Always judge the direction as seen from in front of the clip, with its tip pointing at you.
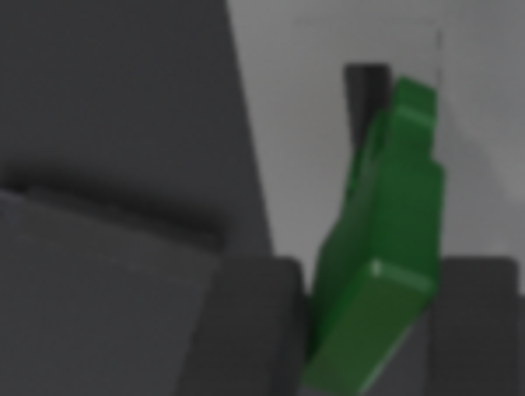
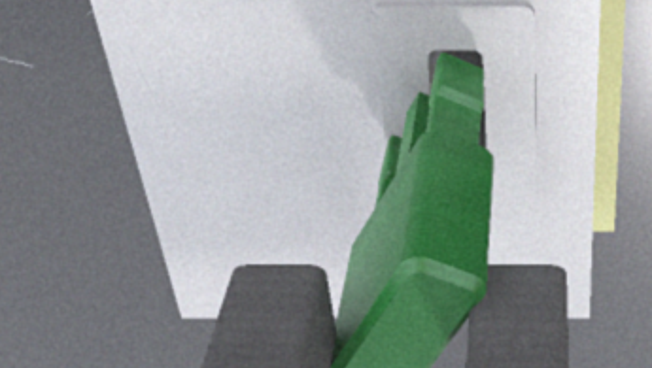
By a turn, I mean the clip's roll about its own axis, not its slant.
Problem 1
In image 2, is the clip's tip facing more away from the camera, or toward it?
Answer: away

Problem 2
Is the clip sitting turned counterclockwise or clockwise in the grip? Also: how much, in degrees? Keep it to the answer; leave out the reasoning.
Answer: 29° counterclockwise
